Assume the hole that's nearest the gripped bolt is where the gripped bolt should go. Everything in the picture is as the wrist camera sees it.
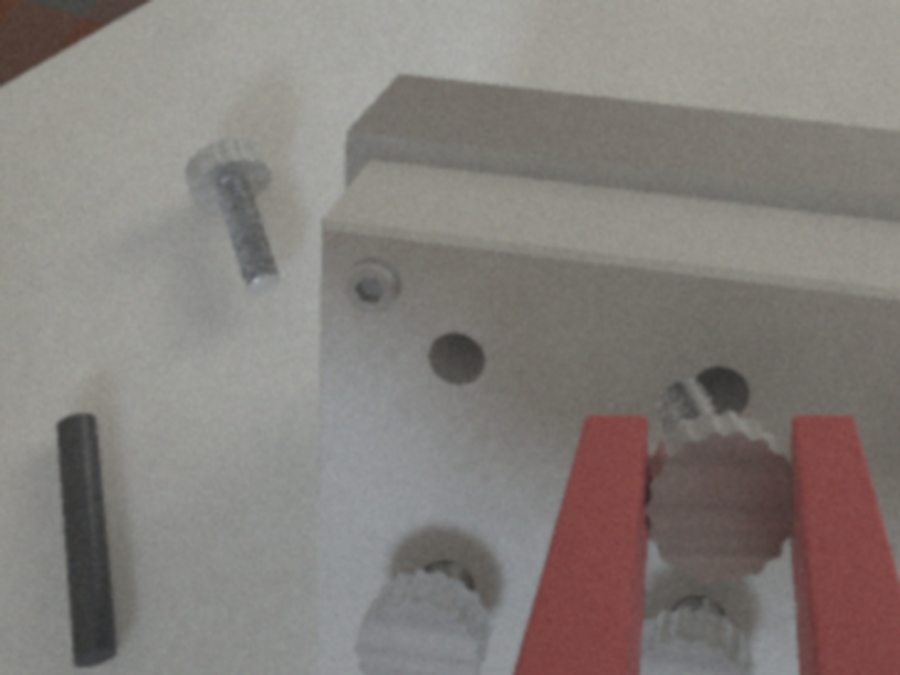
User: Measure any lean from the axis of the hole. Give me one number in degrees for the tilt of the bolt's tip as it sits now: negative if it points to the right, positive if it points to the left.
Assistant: +12°
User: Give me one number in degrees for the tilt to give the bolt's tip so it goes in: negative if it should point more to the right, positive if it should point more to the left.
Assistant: -12°
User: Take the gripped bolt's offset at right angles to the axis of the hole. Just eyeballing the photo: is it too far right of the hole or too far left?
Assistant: It's too far left.
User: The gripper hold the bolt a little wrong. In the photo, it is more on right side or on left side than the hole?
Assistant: Left side
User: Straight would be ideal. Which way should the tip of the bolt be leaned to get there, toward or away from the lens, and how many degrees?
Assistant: Toward the lens, 15°
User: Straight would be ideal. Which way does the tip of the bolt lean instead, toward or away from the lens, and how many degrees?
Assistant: Away from the lens, 15°
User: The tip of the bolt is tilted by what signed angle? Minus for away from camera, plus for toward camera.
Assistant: -15°
